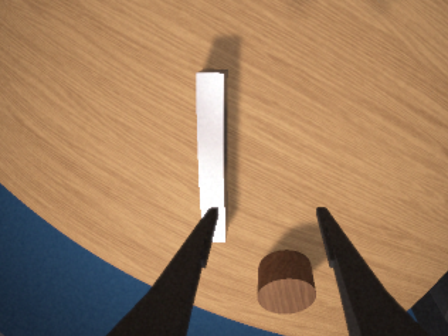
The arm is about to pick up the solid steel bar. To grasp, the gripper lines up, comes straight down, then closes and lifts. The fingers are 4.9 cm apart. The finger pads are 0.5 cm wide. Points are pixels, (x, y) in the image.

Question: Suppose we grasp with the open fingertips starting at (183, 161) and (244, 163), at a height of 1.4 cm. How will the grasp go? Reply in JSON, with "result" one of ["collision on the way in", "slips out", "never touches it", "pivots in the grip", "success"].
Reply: {"result": "success"}
